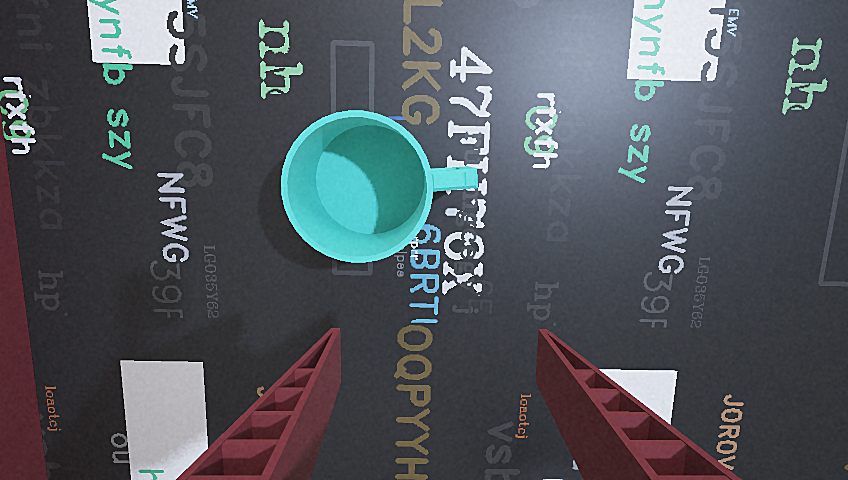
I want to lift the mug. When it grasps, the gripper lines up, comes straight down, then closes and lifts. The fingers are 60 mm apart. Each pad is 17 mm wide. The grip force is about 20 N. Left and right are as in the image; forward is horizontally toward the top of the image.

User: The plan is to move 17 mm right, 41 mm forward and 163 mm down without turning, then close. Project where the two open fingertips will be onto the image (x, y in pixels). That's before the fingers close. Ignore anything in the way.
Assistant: (405, 184) and (501, 185)

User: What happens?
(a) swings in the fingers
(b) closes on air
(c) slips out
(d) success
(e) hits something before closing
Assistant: d

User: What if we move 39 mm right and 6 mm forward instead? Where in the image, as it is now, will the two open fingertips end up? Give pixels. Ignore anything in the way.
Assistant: (470, 335) and (665, 337)

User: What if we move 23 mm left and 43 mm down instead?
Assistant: (299, 309) and (452, 310)

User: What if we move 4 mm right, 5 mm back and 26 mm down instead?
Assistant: (363, 339) and (529, 339)

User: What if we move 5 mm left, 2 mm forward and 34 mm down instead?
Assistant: (340, 312) and (501, 313)

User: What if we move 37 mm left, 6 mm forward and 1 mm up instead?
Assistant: (216, 337) and (416, 339)

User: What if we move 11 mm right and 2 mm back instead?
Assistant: (378, 362) and (573, 363)

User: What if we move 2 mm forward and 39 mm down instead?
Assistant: (356, 307) and (511, 308)

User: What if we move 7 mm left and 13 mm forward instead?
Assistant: (315, 315) and (514, 316)
